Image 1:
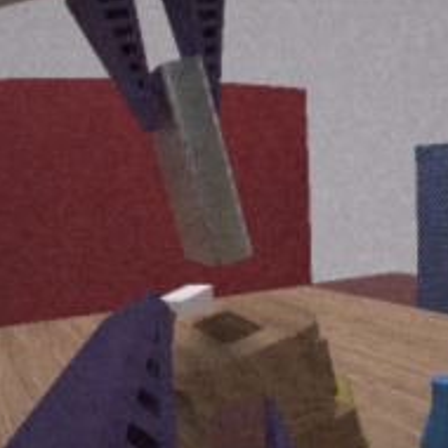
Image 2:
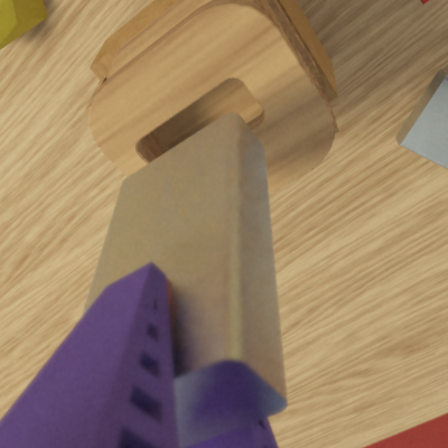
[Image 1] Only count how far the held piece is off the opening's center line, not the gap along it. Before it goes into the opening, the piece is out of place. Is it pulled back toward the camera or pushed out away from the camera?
Pulled back
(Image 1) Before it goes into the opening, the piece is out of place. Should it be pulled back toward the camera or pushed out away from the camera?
Pushed out
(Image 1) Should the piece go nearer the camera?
No
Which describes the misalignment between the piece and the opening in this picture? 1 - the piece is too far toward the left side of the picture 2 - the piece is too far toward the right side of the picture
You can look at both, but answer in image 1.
2
